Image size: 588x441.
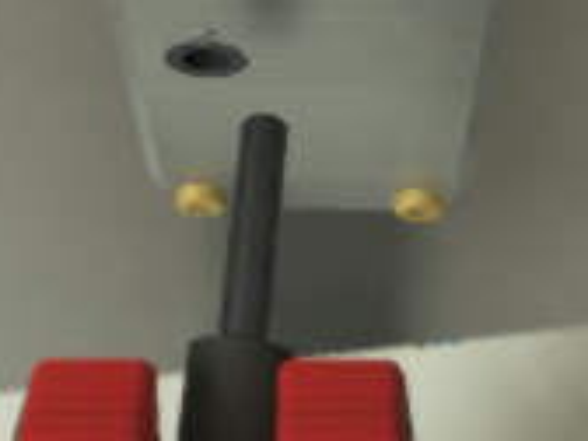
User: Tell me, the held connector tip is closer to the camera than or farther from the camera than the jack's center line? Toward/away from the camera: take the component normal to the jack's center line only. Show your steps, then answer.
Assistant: Tip at [265, 119], jack at [206, 59]
Gap along the axis ≈ 4.4 mm
Pushed straight in, it lands at [268, 69]
Its miss has a component of 7.0 px farther from the camera
Scale that way ≈ 4.95 px/mm
Offset = 7.0 / 4.95 = 1.4 mm
Answer: farther
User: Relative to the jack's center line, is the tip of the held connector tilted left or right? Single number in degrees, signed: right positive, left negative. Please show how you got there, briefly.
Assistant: Tip at [265, 119]
20 mm back along its center line: [238, 378]
If it were straight, that would be at [252, 377]
The difference has a component of 13.6 px left
At about 13.22 px/mm, that's 13.6 / 13.22 = 1.0 mm
Its back end leans asin(1.0 / 20) = 3° that way, so its tip points right
Answer: 3
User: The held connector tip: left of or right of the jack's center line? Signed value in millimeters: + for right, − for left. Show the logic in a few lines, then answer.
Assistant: Tip at [265, 119], jack at [206, 59]
Gap along the axis ≈ 4.4 mm
Pushed straight in, it lands at [268, 69]
Its miss has a component of 62.6 px right
Scale that way ≈ 11.64 px/mm
Offset = 62.6 / 11.64 = 5.4 mm
Answer: 5.4
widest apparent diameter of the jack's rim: 50 px
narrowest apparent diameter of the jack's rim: 21 px
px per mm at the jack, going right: 11.7
